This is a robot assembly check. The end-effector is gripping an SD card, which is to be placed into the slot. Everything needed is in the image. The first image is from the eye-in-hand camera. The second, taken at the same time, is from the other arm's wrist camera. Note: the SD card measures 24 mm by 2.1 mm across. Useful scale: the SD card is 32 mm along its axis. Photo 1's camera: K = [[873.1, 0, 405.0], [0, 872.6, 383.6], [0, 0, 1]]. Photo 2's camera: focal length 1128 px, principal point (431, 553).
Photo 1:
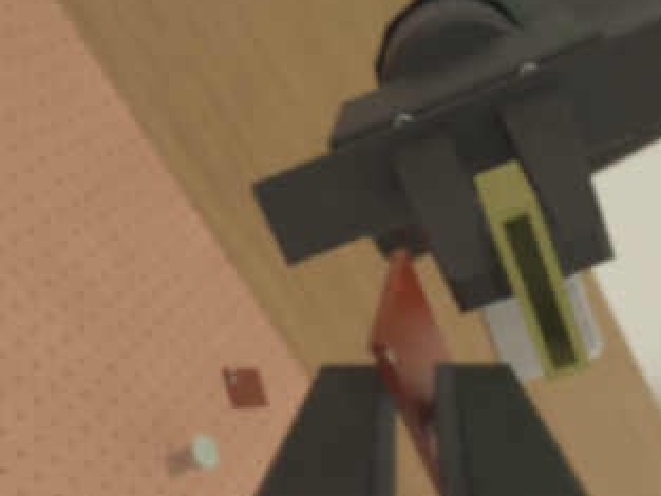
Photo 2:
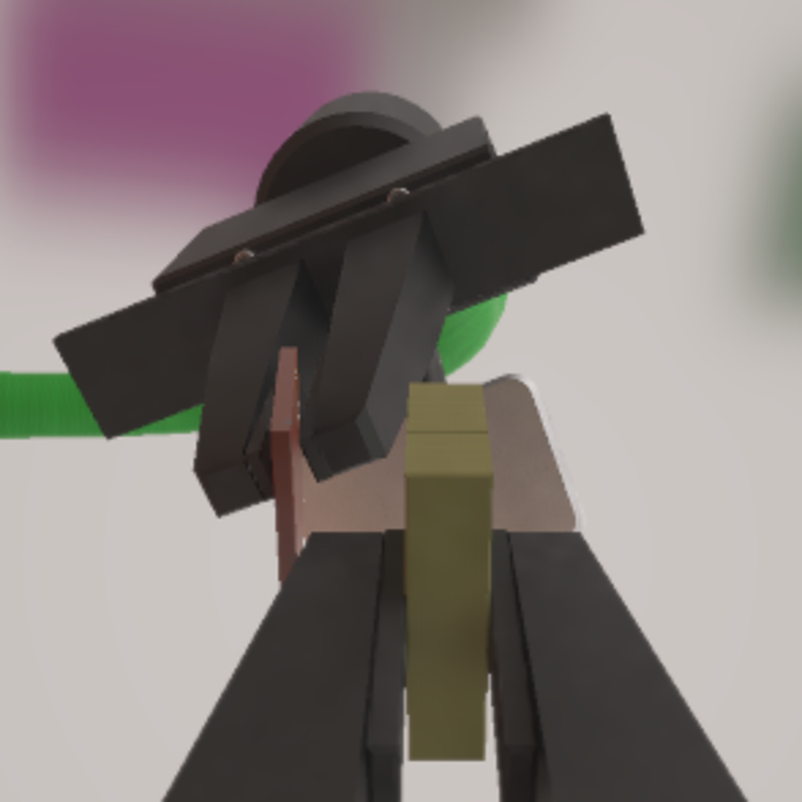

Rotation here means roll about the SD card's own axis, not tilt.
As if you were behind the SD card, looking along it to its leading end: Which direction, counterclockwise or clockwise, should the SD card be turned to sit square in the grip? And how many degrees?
22 degrees clockwise

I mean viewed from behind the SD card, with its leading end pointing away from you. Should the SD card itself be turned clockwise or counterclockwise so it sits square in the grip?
clockwise

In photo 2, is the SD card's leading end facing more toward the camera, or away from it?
toward

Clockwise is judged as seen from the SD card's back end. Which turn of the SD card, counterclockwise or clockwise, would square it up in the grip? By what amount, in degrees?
22 degrees clockwise
